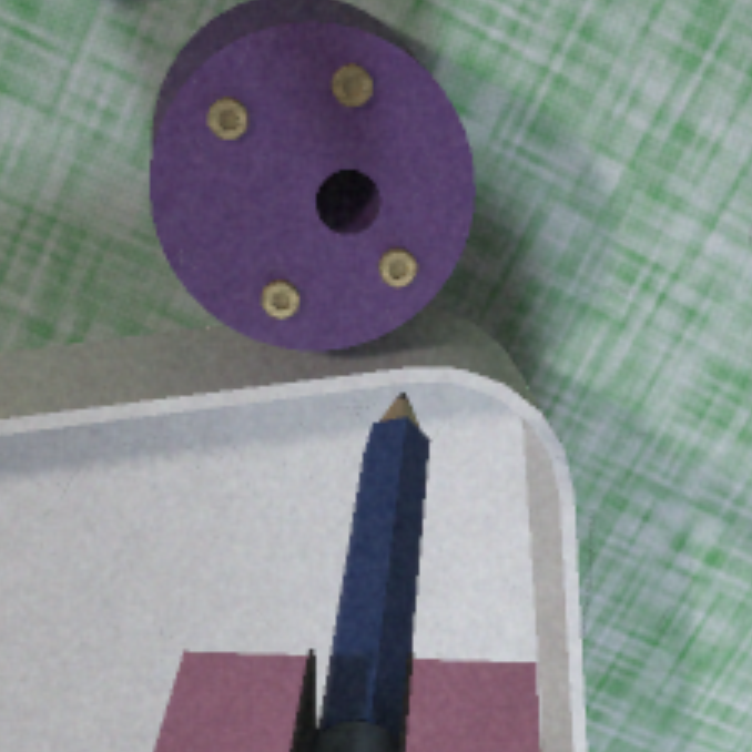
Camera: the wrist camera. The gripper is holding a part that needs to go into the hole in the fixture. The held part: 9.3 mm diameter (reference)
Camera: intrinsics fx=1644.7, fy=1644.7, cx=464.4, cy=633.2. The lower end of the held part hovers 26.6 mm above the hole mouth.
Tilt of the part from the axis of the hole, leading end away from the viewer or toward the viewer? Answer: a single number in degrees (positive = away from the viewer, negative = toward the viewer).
-1
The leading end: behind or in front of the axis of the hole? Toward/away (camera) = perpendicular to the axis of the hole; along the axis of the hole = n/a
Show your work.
Leading end at [403, 395], hole at [348, 202]
Gap along the axis ≈ 26.6 mm
Pushed straight in, it lands at [382, 338]
Its miss has a component of 139.5 px away from the viewer
Scale that way ≈ 6.38 px/mm
Offset = 139.5 / 6.38 = 21.9 mm
So: Behind
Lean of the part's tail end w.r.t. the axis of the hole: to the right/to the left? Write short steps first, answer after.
Leading end at [403, 395]
50 mm back along its center line: [381, 570]
If it were straight, that would be at [456, 538]
The difference has a component of 81.8 px to the left
At about 8.53 px/mm, that's 81.8 / 8.53 = 9.6 mm
Its tail end leans asin(9.6 / 50) = 11° that way, so its leading end points to the right
So: Left
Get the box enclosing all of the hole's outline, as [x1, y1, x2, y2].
[316, 169, 380, 234]
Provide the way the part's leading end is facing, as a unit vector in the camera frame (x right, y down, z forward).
[0.02, -0.53, 0.85]
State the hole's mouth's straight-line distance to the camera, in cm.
25.7 cm
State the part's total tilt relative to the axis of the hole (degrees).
11 degrees
